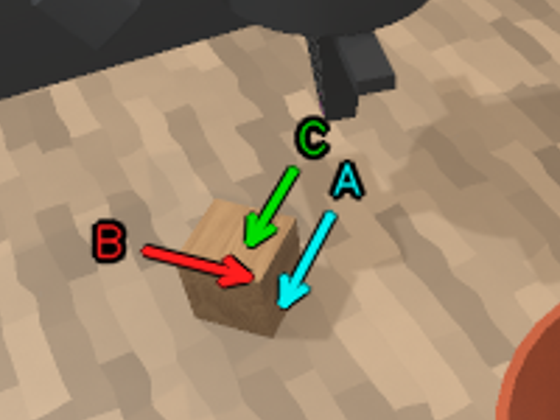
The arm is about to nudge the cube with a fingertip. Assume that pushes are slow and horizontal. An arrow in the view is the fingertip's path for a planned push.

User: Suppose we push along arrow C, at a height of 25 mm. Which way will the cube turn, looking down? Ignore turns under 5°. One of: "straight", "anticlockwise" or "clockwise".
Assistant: straight
